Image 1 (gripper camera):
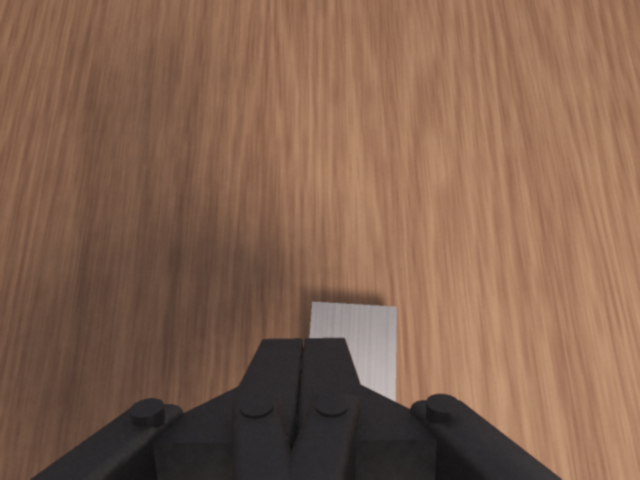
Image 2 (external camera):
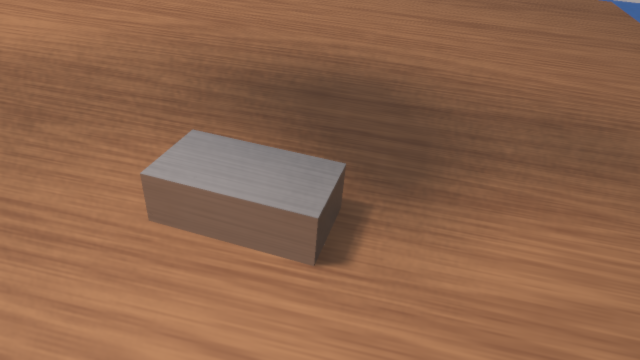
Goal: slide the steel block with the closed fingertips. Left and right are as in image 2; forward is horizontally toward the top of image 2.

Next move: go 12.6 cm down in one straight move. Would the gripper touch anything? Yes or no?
Yes
